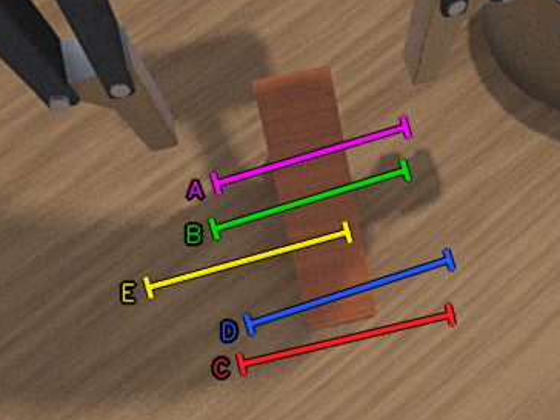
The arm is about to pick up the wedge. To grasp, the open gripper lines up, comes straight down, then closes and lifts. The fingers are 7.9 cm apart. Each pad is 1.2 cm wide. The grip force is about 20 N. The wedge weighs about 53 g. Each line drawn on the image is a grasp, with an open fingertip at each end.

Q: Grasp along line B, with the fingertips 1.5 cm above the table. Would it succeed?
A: Yes.
